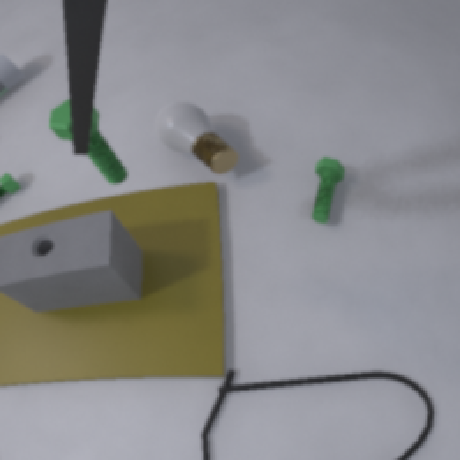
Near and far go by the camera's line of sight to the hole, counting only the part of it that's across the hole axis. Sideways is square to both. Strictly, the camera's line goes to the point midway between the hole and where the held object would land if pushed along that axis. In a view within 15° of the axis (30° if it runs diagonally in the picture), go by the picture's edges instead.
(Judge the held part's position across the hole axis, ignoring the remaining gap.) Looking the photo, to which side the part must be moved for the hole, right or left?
Left
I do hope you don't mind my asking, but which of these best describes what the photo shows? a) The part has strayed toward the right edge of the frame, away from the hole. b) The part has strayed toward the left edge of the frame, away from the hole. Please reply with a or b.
a
